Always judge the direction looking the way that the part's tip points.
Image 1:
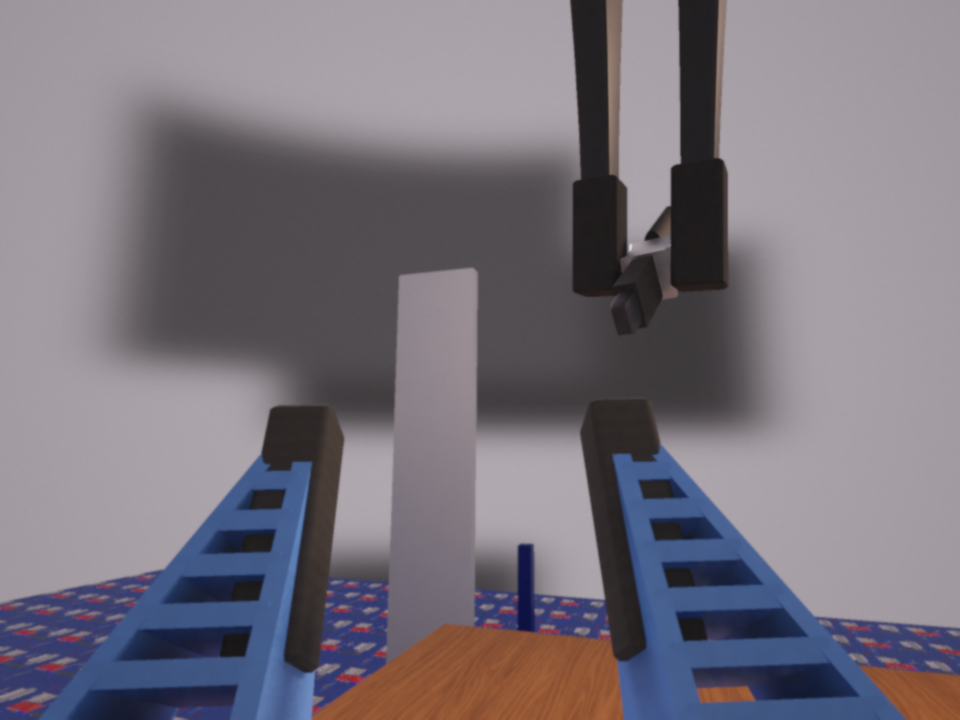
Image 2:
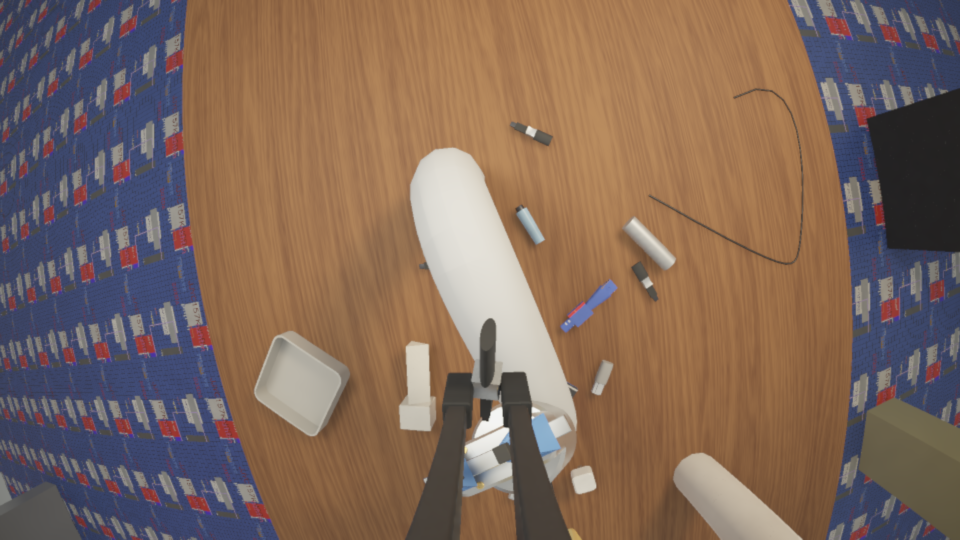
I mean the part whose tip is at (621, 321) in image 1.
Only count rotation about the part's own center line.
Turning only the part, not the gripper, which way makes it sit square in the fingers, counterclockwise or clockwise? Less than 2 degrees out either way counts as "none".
counterclockwise

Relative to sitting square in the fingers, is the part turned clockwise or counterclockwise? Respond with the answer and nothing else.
clockwise

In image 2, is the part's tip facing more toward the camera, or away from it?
away
